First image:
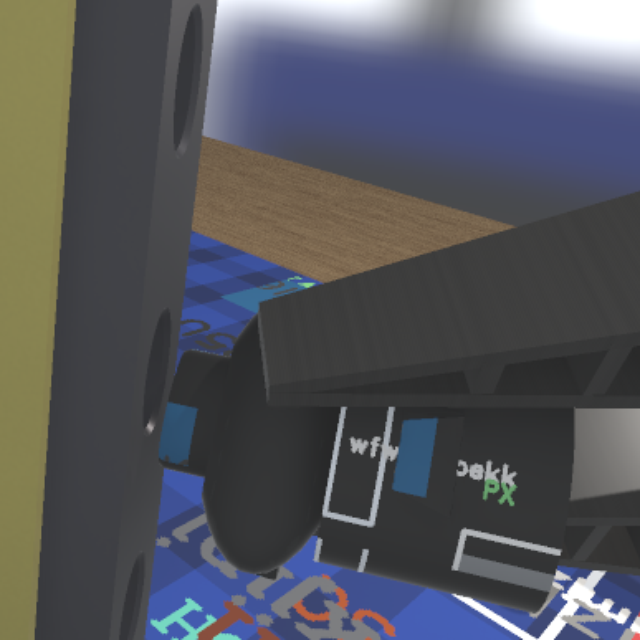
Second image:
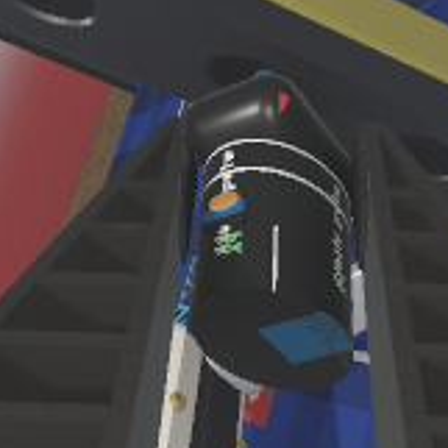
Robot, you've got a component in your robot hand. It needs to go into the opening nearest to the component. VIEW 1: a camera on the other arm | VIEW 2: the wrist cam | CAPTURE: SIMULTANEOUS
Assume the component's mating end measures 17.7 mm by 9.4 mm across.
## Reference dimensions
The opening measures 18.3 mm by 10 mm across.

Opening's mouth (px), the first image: (157,372)
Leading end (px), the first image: (173,406)
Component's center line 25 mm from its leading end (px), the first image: (340,442)
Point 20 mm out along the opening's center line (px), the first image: (293,401)
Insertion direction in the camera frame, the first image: [-0.97, -0.18, 0.14]
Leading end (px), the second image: (280,98)
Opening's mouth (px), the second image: (250,82)
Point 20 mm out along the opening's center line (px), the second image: (246,162)
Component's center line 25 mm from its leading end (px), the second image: (277,201)
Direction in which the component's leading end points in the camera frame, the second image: [0.03, -0.76, 0.65]
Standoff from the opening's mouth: 2.5 mm
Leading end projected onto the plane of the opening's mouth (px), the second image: (280,89)
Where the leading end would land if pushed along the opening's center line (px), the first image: (156,403)
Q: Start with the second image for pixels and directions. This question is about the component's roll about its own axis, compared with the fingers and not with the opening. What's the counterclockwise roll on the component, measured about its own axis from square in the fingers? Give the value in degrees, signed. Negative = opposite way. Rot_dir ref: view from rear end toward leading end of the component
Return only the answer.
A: 31
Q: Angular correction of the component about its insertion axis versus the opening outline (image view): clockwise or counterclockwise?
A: counterclockwise
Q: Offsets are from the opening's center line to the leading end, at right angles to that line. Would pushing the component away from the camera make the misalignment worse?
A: Yes
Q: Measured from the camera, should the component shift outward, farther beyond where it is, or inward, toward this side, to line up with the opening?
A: Inward
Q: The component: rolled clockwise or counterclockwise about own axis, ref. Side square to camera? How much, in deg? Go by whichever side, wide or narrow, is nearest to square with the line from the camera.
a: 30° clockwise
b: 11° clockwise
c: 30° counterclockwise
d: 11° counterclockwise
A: c
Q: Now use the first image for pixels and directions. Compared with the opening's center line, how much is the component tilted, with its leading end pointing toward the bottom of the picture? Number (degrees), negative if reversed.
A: 0
